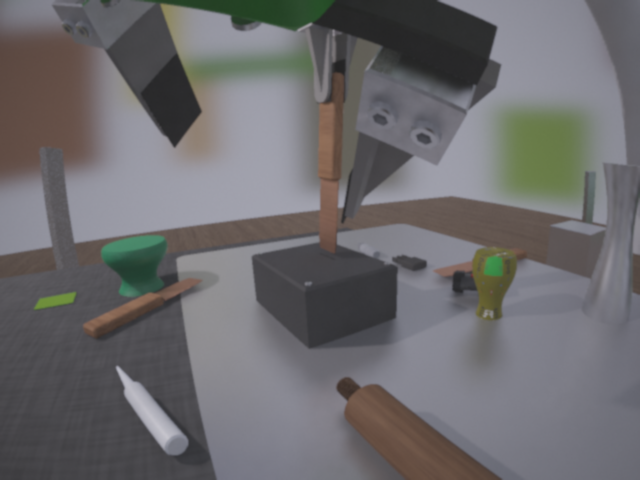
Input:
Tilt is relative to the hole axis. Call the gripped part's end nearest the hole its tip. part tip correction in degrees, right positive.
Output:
4
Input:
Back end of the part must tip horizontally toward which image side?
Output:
Left
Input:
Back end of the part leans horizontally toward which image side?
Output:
Right
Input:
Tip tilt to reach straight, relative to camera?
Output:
2° toward the camera.
